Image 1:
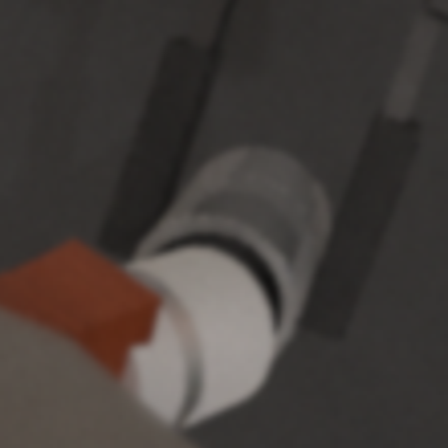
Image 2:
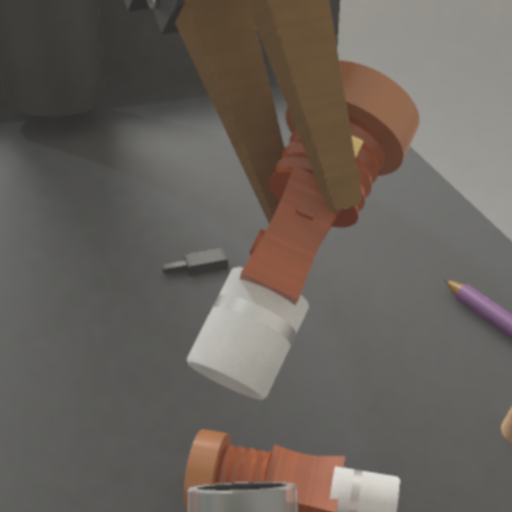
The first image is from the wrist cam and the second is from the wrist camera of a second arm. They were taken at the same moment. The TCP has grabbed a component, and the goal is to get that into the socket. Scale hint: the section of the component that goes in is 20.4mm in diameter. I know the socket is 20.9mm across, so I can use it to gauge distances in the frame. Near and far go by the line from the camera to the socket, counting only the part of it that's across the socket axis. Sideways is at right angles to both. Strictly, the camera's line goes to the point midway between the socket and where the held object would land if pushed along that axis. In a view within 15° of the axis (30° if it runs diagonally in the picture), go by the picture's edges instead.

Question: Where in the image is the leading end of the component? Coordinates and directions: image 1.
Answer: (212, 325)

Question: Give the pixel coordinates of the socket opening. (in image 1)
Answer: (210, 301)

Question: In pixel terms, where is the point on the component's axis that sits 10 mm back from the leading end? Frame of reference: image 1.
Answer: (159, 344)

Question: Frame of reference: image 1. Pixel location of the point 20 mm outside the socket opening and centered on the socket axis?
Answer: (178, 356)

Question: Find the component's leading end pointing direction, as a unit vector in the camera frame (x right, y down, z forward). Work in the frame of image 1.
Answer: [0.71, -0.12, 0.70]

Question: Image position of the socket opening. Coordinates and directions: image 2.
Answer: (241, 486)

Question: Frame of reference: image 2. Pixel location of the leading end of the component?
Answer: (225, 380)

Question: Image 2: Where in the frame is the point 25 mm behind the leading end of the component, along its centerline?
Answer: (270, 287)

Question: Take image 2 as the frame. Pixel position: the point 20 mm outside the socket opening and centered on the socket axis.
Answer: (238, 401)

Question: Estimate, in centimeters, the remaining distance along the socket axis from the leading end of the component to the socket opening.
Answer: 2.46 cm

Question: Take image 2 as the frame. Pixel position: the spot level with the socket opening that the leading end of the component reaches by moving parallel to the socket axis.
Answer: (228, 489)

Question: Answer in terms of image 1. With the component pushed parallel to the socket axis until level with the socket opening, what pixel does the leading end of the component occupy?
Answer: (247, 259)

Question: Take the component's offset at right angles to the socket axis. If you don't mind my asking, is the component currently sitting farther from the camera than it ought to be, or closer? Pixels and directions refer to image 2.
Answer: closer

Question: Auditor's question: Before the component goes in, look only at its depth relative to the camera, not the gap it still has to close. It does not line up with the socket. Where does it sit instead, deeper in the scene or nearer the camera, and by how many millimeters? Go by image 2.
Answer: Nearer the camera, 8.2 mm

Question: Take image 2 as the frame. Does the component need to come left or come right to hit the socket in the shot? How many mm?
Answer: Right, 3.1 mm

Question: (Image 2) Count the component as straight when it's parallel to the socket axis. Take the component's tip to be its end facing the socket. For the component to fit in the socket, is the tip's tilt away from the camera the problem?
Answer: No

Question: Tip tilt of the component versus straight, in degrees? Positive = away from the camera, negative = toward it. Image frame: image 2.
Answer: -5°
